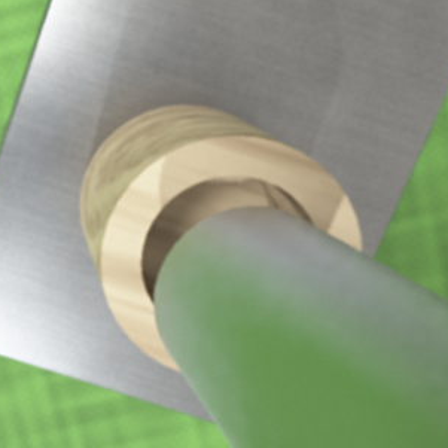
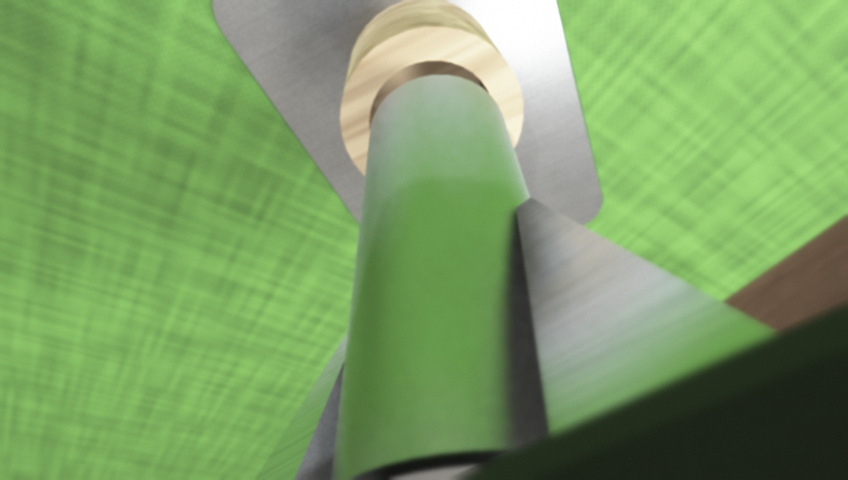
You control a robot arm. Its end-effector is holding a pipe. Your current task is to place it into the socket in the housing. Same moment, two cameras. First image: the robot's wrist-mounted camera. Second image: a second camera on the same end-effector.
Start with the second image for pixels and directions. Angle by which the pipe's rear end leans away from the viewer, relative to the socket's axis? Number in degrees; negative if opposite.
+5
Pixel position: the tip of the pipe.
(437, 141)
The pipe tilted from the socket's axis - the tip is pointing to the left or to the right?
Right
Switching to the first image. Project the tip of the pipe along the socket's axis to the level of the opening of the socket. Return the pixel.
(222, 267)
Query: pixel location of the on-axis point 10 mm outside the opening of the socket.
(252, 287)
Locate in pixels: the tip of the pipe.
(248, 299)
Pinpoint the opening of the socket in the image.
(230, 261)
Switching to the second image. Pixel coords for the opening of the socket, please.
(432, 125)
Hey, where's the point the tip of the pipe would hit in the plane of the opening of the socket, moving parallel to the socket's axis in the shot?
(433, 118)
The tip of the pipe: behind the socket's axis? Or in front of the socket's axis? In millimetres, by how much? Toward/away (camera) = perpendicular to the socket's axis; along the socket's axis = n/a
In front, 1.6 mm
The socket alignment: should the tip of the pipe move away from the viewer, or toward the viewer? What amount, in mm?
Away, 1.6 mm
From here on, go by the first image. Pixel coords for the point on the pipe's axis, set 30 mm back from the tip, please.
(374, 415)
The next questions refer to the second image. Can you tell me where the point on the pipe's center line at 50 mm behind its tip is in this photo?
(456, 332)
